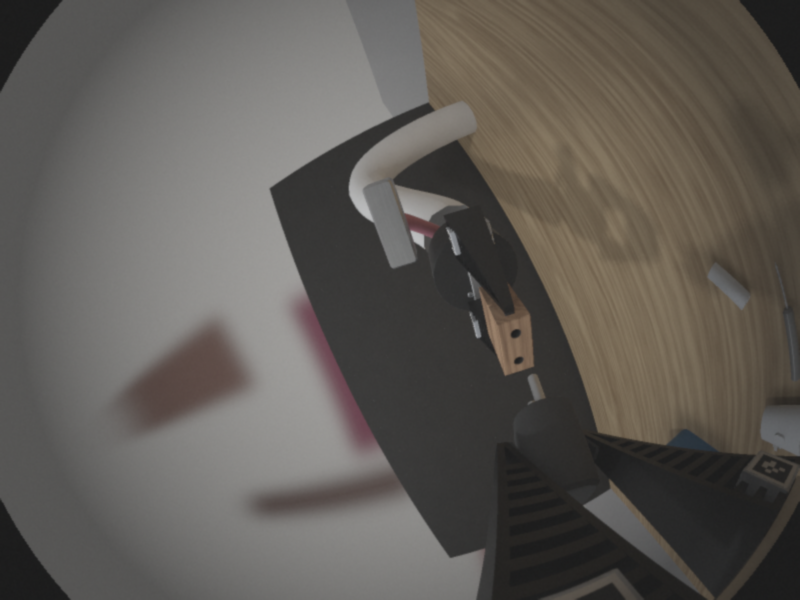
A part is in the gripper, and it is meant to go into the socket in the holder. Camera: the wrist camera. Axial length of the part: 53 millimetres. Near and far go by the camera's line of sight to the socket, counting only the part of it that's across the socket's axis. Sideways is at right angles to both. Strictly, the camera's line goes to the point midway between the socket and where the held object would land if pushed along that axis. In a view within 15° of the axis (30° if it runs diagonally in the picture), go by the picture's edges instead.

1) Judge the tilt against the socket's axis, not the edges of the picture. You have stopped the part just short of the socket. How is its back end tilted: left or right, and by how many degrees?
Left, 4°
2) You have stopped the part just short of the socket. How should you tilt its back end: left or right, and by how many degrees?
Right, 4°
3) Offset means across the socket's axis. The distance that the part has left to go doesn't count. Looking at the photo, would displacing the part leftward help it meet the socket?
No
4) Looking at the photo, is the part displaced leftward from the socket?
Yes
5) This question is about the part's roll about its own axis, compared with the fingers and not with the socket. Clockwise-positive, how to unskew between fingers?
+20°
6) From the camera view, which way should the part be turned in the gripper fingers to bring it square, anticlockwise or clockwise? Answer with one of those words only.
clockwise
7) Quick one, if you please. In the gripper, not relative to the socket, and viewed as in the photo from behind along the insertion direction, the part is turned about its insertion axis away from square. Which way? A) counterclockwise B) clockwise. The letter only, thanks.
A
